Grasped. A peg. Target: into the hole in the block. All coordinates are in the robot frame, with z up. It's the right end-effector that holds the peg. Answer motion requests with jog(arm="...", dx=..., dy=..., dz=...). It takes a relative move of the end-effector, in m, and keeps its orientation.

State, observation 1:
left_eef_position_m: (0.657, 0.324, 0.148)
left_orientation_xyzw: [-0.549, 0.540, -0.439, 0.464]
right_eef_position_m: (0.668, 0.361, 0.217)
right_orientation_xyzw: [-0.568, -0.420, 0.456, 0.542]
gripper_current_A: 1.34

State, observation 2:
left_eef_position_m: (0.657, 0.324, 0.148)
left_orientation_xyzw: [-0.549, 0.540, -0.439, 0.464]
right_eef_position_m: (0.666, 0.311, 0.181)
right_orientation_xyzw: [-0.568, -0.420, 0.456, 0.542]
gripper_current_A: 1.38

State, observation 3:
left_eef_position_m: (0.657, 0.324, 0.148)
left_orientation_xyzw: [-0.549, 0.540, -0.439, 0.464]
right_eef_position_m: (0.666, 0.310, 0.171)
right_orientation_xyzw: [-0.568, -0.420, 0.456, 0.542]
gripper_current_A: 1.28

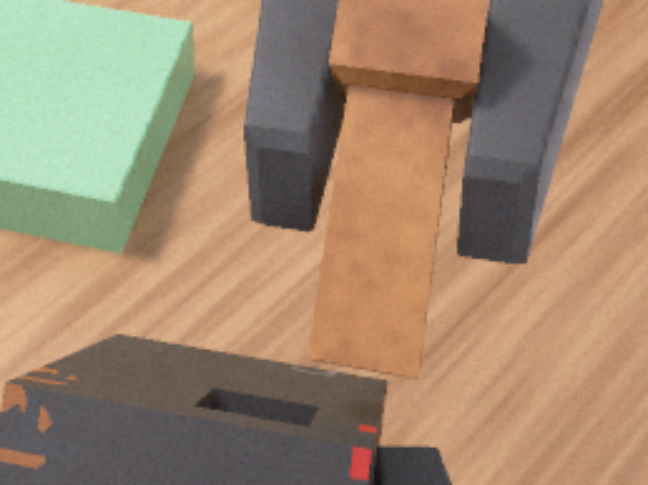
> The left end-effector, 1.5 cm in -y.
jog(arm="left", dx=0.000, dy=-0.015, dz=0.000)

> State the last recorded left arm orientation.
[-0.549, 0.540, -0.439, 0.464]
